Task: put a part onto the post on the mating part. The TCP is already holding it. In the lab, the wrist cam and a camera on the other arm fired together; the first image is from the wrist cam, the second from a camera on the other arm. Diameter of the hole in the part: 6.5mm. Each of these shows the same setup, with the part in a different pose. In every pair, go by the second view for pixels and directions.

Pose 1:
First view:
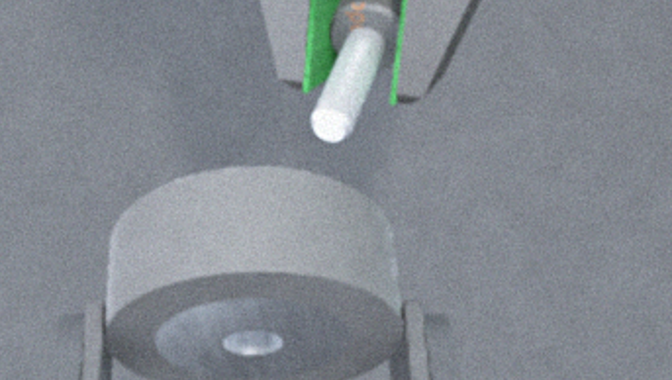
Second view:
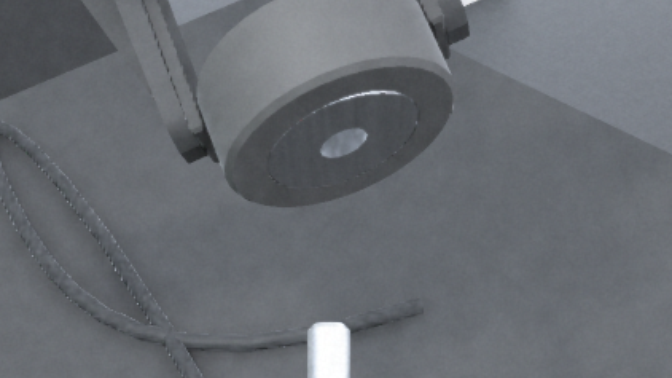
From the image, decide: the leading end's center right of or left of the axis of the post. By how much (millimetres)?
2.0 mm right
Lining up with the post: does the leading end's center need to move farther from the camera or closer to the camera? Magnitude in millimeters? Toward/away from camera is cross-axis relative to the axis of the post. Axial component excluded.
3.6 mm farther
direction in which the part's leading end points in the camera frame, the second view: [0.34, 0.90, -0.27]

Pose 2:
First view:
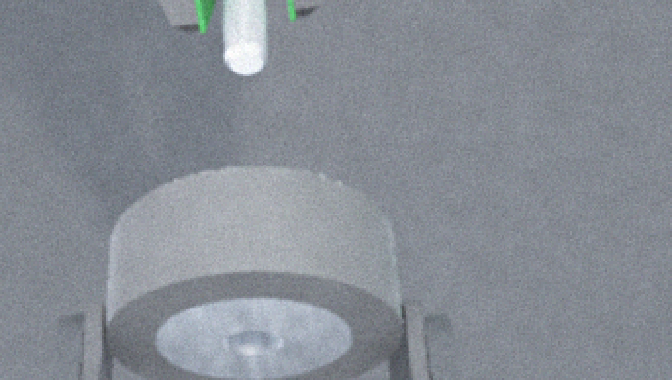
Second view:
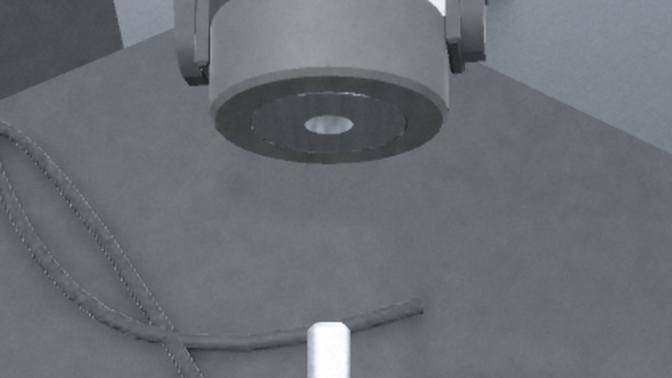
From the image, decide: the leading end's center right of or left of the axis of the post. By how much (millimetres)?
0.0 mm
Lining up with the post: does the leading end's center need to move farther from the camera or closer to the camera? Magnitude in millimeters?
0.0 mm
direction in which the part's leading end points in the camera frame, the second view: [0.00, 0.99, -0.13]

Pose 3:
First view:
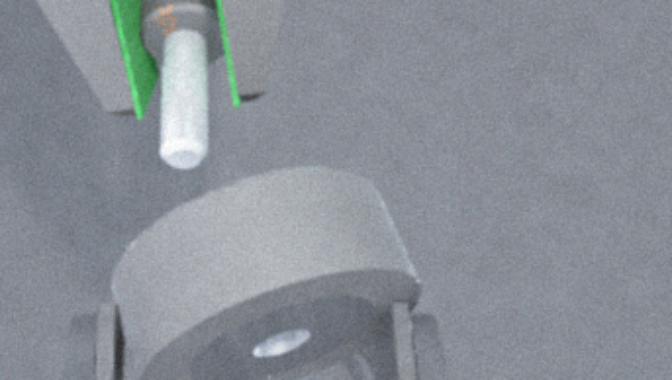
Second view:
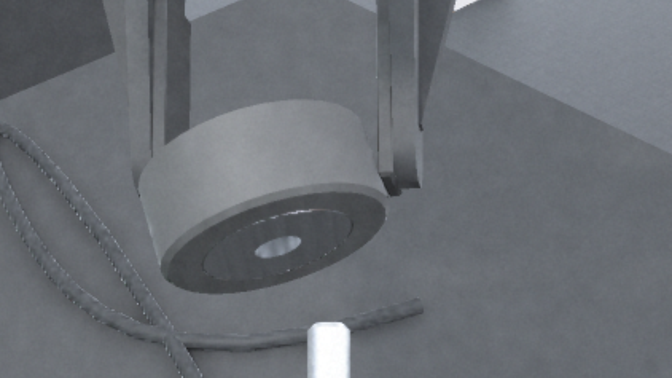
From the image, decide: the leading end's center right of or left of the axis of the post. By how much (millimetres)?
6.8 mm left
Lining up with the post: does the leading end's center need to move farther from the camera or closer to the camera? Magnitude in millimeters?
2.9 mm closer
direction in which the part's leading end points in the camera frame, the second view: [0.29, 0.93, -0.22]

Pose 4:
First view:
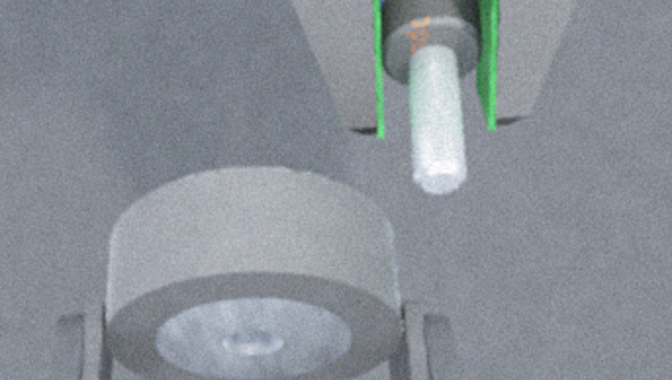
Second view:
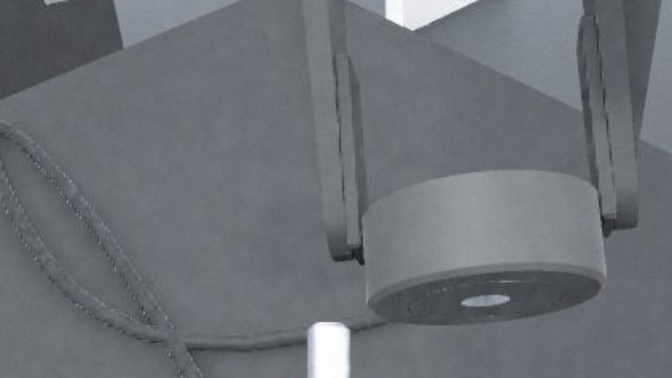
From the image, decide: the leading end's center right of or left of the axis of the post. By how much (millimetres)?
21.0 mm right
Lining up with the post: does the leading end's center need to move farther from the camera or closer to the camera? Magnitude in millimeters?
6.0 mm closer
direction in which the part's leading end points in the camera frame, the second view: [0.06, 0.99, -0.16]
